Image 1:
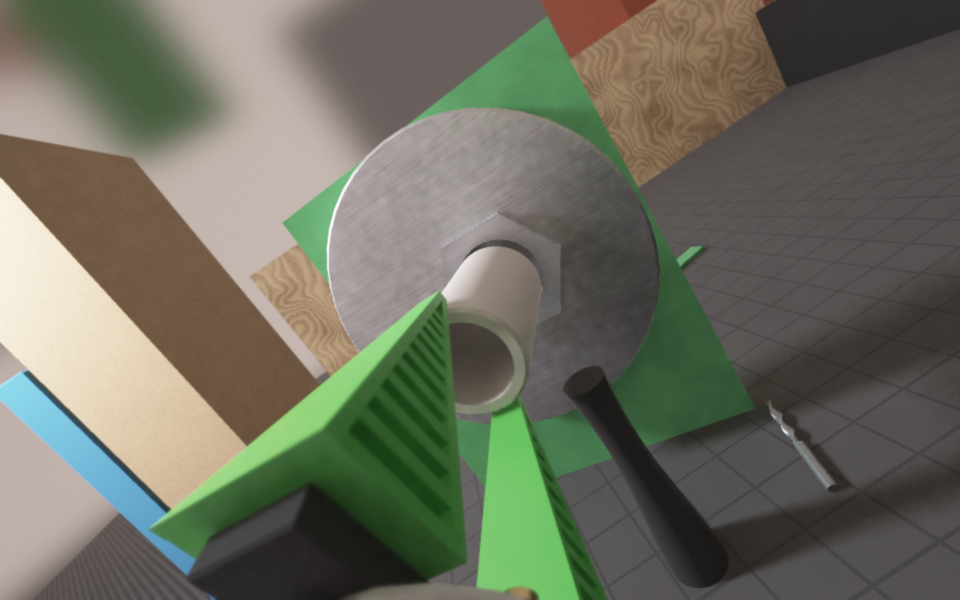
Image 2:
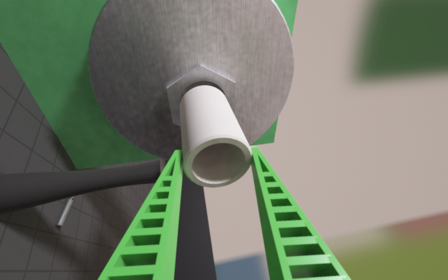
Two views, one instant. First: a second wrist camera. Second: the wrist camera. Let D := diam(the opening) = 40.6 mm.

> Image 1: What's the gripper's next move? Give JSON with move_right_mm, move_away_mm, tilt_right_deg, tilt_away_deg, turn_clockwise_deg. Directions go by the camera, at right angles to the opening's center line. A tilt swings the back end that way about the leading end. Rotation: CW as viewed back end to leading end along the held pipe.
{"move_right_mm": -0.2, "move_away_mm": -0.3, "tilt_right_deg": 0, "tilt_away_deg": 0, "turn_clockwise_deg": 0}
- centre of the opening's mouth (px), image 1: [500, 280]
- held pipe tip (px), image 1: [498, 288]
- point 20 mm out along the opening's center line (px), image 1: [494, 296]
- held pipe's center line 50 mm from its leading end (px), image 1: [477, 338]
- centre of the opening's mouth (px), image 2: [203, 104]
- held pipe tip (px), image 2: [204, 108]
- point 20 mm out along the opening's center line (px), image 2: [206, 115]
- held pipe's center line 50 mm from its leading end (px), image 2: [214, 145]
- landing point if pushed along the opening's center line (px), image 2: [202, 103]
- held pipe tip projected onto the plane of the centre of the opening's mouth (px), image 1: [500, 281]
